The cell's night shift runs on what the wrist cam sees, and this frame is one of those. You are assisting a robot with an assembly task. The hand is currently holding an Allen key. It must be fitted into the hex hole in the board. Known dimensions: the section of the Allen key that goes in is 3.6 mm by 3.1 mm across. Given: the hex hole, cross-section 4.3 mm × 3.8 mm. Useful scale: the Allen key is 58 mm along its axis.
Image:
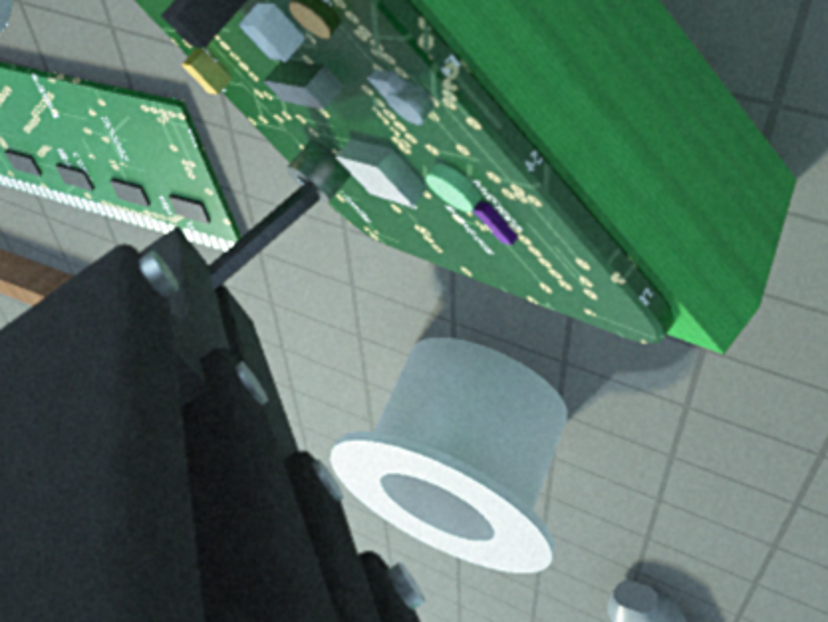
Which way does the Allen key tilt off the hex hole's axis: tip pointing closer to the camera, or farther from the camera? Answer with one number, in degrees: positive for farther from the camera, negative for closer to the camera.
3
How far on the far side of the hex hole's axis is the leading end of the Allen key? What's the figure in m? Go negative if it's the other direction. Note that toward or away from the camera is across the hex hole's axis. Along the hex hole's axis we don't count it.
-0.001
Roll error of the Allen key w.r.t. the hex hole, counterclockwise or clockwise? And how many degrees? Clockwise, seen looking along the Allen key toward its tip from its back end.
Can't tell exactly from this view: somewhere between 14 degrees clockwise and 23 degrees counterclockwise. A closer look or another angle would help.
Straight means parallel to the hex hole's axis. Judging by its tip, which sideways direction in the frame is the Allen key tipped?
Right
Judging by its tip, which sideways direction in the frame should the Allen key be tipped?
Left
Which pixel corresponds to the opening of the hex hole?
(307, 185)
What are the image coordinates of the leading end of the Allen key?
(313, 190)
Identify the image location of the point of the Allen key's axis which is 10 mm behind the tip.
(262, 234)
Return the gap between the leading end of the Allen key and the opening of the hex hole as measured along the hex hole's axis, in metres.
0.000
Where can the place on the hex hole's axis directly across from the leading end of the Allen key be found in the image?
(305, 187)
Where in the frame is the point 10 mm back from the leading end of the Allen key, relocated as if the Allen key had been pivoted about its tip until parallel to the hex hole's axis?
(269, 242)
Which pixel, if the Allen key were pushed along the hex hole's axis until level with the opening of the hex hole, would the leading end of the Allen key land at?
(314, 188)
